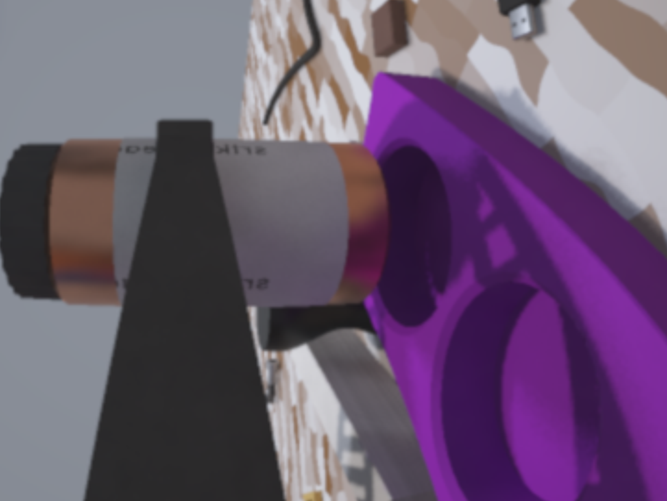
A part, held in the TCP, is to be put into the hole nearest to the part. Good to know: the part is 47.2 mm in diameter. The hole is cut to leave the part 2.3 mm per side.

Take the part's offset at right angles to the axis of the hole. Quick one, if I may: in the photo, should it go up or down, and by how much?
Down, 4.2 mm
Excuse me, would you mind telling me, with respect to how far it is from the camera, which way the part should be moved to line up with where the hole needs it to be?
Nearer the camera
